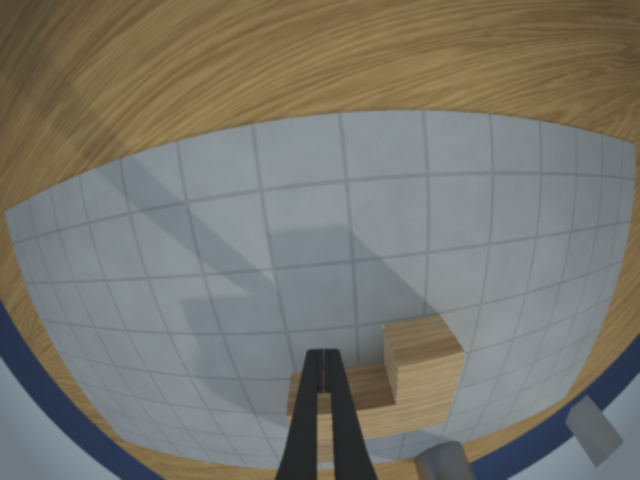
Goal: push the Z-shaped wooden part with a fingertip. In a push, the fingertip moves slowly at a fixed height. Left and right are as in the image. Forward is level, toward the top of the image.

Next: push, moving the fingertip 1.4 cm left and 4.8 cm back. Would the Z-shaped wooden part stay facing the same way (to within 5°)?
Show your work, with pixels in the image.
The push goes from (323, 352) to (296, 413).
In the image, it goes mostly down.
The center of mass is at (369, 402).
The push's line passes left of the center of mass.
Pushing down, left of the center of mass, turns it counterclockwise.
Answer: No
